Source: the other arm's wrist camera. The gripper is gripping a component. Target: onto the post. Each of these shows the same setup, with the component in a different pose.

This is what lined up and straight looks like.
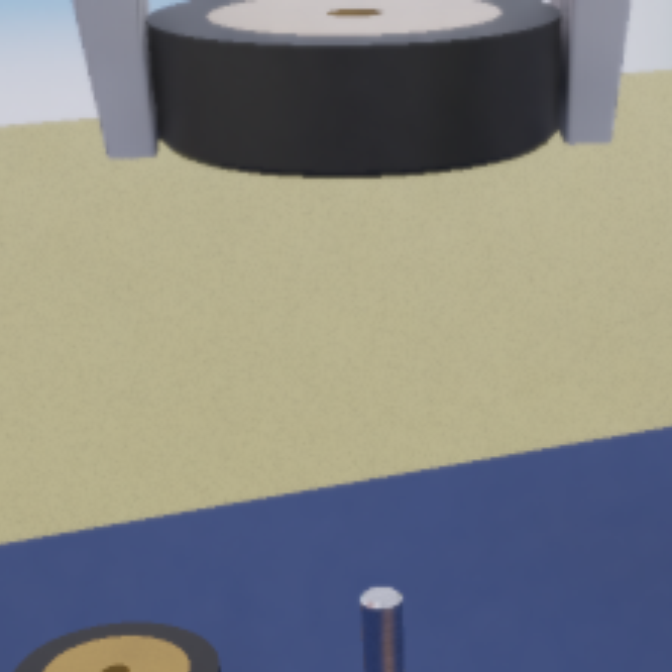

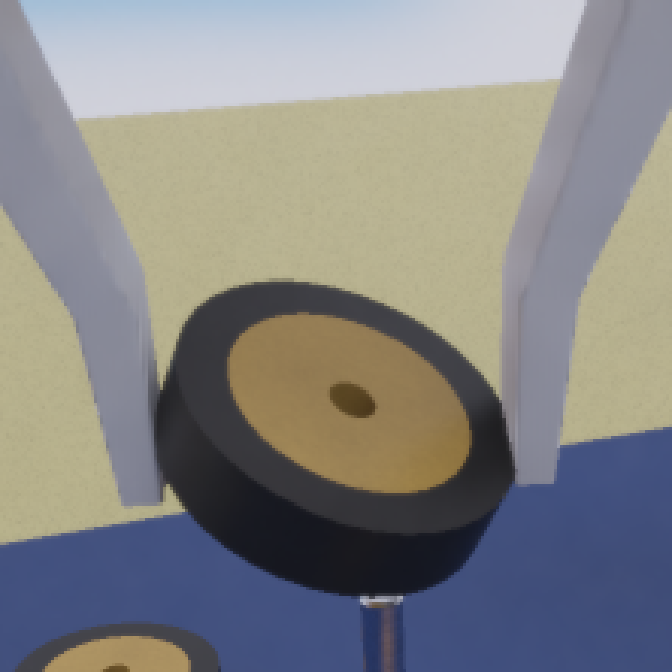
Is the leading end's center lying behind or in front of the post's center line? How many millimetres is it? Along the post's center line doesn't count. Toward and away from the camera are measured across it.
Behind, 3.7 mm
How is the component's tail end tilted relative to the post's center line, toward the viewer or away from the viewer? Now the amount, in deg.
Toward, 20°
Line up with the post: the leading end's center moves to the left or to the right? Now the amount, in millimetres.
Right, 6.7 mm
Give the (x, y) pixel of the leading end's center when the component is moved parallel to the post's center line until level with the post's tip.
(329,584)
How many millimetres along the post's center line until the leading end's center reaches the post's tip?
16.1 mm

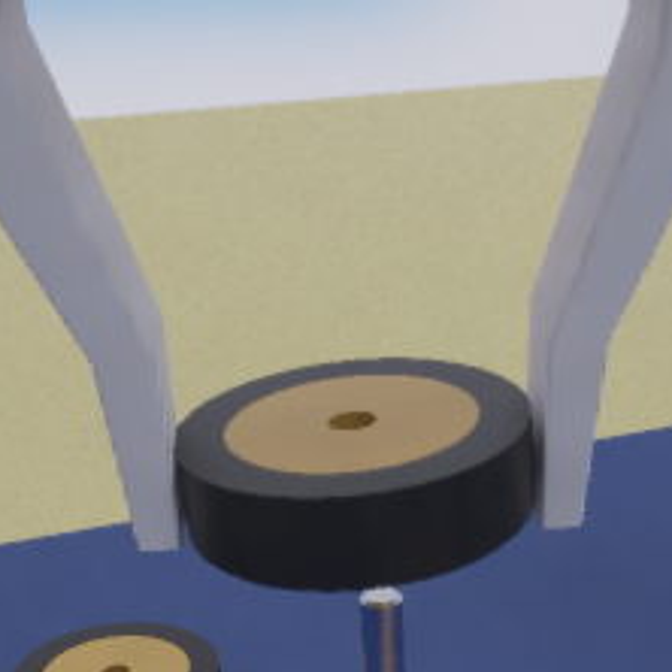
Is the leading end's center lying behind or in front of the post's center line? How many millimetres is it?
In front, 1.9 mm
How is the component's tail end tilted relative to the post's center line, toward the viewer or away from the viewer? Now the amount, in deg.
0°
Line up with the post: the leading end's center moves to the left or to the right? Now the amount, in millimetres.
Right, 1.8 mm
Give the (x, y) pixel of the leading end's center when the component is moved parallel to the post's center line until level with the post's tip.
(367,602)
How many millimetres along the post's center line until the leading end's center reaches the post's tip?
12.7 mm

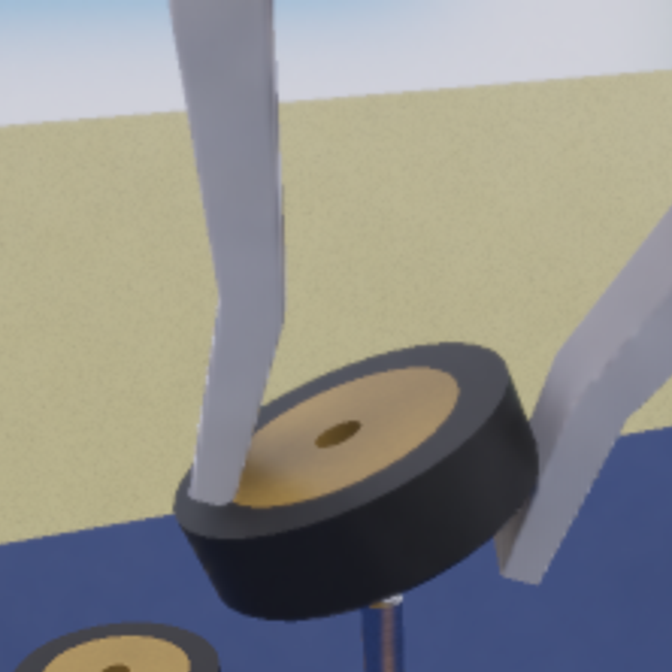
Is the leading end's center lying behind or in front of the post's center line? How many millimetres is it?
In front, 3.9 mm
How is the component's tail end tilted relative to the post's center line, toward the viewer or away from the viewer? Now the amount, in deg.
Toward, 1°
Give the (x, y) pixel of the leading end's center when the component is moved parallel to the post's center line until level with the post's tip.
(381,609)
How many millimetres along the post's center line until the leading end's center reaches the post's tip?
12.7 mm

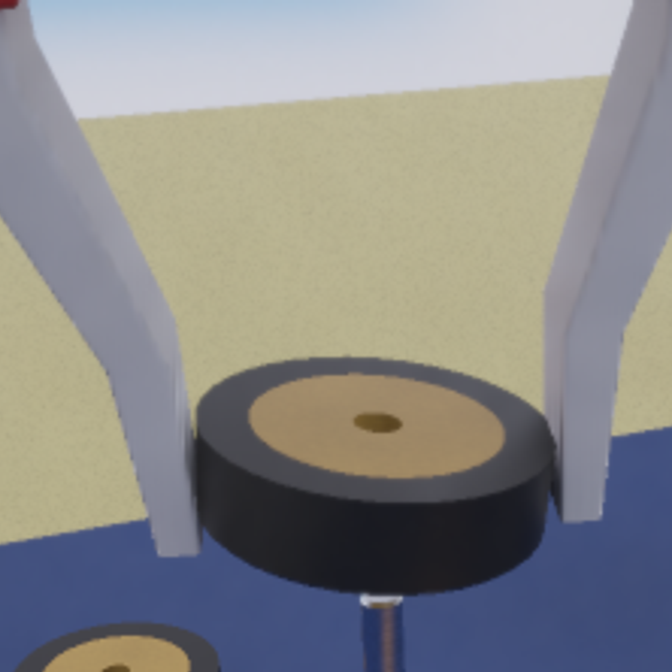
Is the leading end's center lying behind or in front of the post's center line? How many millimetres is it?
In front, 1.9 mm
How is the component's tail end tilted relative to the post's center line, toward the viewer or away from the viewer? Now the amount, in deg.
Toward, 2°
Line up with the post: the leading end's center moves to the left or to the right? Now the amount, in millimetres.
Right, 0.7 mm
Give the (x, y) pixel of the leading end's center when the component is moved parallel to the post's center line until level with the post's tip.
(375,601)
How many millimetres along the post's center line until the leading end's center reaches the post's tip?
12.6 mm

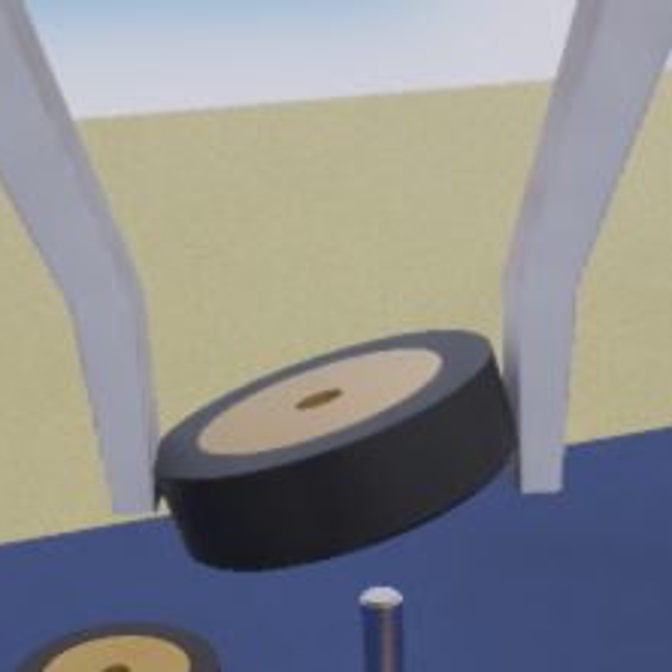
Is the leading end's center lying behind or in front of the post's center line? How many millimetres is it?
In front, 1.7 mm
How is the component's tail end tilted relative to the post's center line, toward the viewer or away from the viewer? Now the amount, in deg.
Away, 5°
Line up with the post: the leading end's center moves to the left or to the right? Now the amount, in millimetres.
Right, 3.0 mm
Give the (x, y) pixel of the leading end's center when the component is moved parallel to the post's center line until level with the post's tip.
(358,602)
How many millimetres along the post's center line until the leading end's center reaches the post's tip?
15.6 mm

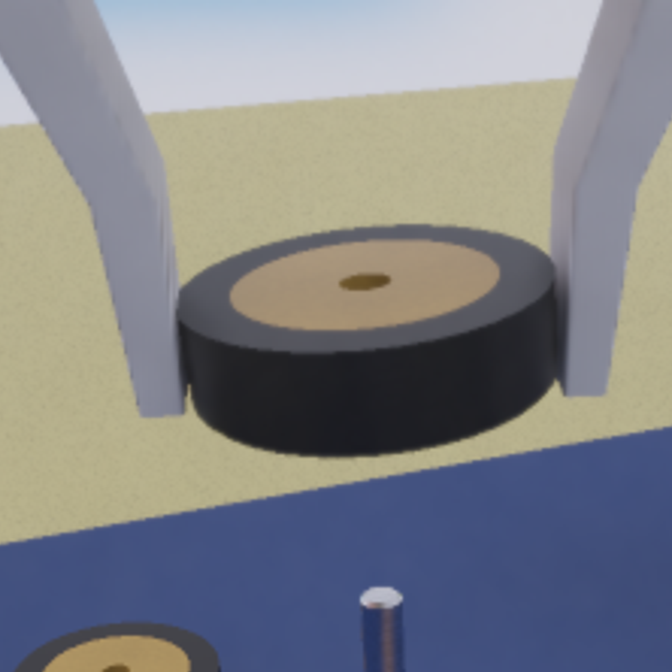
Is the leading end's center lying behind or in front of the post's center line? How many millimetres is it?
In front, 2.3 mm
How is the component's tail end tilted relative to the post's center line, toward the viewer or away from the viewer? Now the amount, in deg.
Toward, 2°
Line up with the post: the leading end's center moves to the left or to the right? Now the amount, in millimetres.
Left, 0.6 mm
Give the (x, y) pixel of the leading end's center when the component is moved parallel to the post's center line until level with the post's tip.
(385,603)
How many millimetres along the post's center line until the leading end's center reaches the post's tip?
29.7 mm

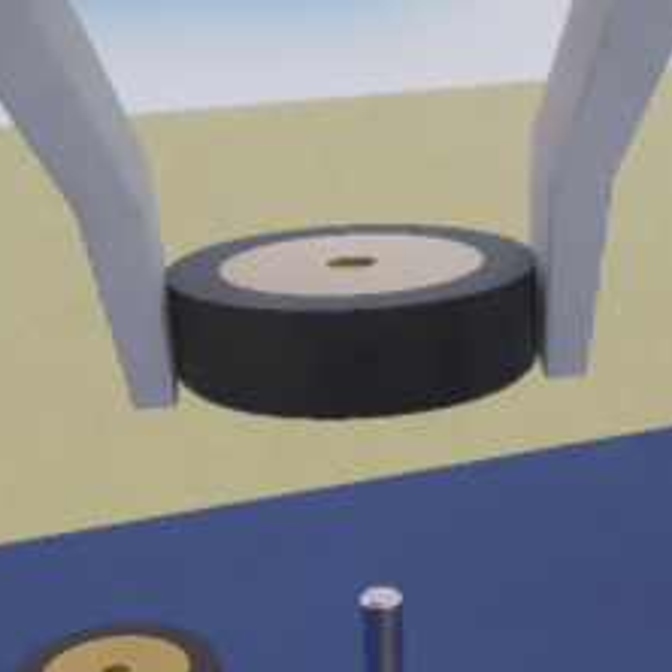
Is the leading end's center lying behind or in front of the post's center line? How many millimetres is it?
Behind, 2.7 mm
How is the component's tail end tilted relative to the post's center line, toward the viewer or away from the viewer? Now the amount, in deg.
Away, 3°
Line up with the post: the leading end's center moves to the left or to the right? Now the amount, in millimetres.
Right, 1.4 mm
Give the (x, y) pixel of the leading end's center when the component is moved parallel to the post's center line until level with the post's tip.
(369,585)
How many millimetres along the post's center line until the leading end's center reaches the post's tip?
30.2 mm
